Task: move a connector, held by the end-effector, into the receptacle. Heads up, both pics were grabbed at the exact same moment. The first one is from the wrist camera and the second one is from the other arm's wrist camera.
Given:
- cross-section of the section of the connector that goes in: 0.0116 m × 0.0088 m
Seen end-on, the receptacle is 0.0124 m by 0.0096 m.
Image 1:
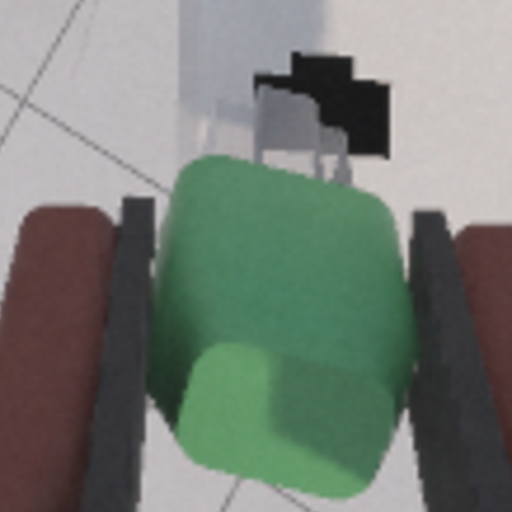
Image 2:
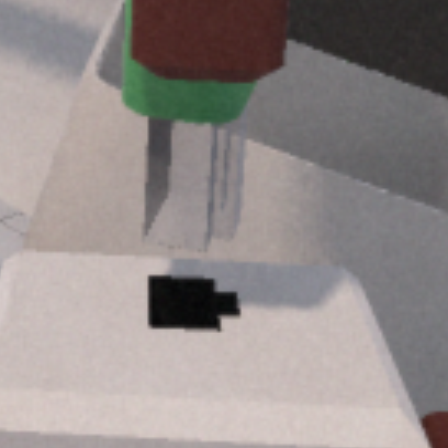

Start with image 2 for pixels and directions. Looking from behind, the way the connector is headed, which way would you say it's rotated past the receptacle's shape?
Clockwise.

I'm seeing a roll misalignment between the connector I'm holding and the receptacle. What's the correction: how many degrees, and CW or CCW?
14° CCW

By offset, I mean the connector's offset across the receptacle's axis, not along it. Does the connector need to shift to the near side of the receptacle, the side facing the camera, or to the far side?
near

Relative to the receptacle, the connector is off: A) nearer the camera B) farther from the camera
B

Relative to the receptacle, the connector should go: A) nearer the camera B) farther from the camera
A

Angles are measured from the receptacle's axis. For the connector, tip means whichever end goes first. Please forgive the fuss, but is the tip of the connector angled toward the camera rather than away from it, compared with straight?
No

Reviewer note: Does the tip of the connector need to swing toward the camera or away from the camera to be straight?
The tip needs to swing 6° toward the camera.
